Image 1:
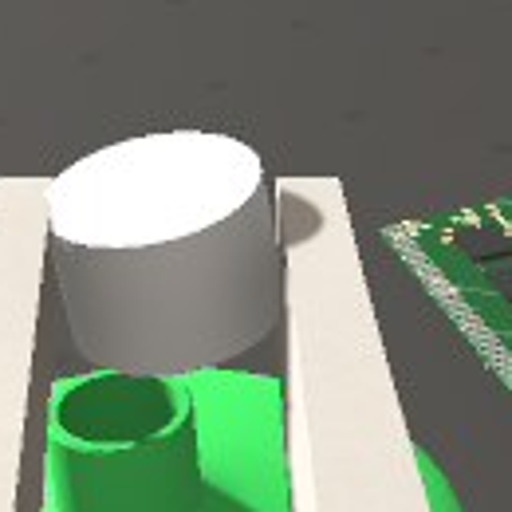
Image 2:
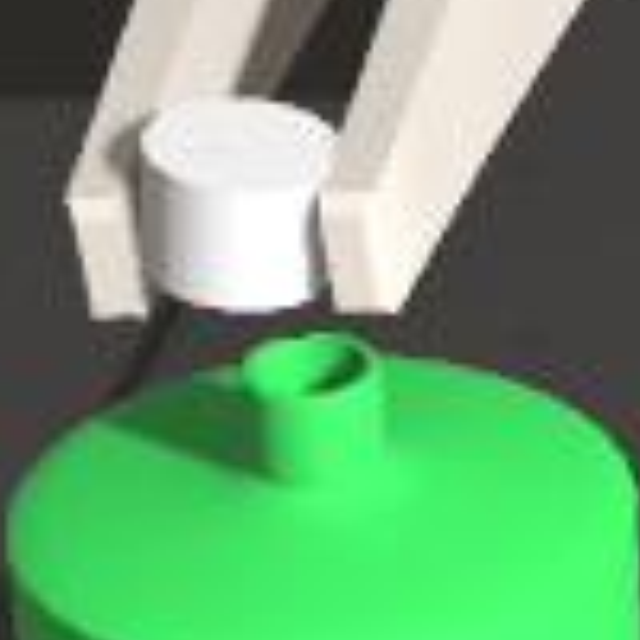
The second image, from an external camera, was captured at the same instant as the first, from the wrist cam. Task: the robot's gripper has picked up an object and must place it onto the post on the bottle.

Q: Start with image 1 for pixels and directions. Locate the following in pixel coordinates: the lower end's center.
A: (179,315)

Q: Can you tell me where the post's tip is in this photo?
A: (118,407)

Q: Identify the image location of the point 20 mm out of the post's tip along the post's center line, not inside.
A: (94,209)

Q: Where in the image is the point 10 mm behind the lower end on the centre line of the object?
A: (156,214)

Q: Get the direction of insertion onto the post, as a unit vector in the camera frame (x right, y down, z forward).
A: [0.09, 0.88, 0.47]

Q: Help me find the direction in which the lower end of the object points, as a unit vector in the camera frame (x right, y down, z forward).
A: [0.19, 0.86, 0.47]

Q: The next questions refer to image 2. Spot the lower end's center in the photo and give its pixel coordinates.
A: (239,263)

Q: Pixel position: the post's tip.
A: (309,365)

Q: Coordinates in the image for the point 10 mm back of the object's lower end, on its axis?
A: (241,170)

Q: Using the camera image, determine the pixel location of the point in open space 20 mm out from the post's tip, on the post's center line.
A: (293,177)

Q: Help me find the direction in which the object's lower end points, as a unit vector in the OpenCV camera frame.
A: [-0.14, 0.79, 0.60]

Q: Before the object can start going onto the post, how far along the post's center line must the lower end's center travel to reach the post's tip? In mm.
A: 9.8 mm

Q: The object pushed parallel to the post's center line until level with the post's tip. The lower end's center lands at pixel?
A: (248,354)

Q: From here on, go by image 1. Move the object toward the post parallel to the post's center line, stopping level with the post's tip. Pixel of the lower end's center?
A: (189,410)

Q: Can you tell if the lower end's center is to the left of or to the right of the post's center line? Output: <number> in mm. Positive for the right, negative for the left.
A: 6.1

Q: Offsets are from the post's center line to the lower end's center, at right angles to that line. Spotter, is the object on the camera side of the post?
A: Yes

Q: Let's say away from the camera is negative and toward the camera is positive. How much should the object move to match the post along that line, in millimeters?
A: -1.7 mm

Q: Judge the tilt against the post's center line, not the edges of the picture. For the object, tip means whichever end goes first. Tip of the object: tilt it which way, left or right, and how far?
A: 6° to the left

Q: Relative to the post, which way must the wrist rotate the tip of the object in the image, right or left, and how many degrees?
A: Left, 6 degrees

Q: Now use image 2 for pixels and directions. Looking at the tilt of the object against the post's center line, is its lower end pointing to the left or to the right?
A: Left

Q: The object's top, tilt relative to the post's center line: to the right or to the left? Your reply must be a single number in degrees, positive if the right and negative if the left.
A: 6
